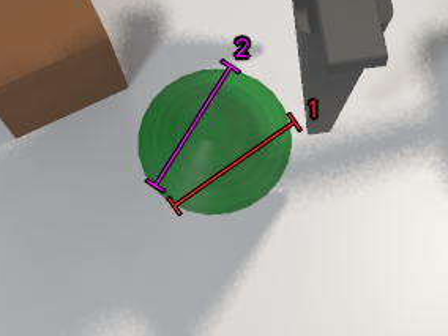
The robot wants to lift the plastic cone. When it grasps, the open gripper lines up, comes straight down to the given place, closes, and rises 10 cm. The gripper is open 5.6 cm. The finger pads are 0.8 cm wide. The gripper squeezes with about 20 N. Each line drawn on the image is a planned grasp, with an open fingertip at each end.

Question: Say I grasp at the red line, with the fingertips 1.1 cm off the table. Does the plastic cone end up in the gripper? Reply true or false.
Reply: false
